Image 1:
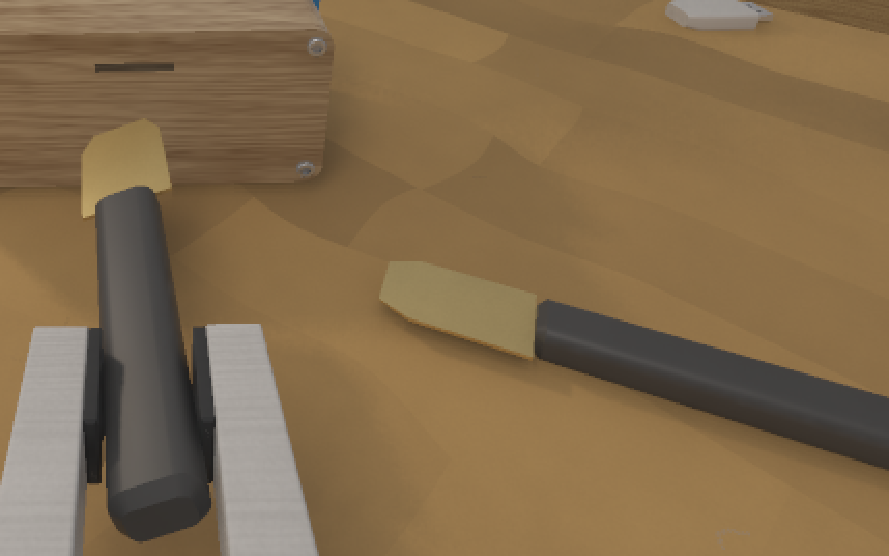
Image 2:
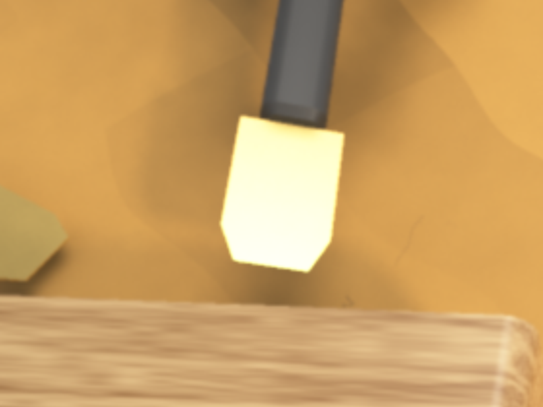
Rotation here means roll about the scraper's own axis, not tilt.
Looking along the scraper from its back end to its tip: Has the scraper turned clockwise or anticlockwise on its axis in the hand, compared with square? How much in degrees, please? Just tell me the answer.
Anticlockwise, 19°
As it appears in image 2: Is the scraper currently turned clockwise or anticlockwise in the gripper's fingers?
Clockwise
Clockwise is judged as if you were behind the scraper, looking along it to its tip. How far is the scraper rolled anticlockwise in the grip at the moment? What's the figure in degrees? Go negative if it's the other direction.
+19
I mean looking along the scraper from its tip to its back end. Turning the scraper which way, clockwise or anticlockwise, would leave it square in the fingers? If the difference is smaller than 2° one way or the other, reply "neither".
Anticlockwise
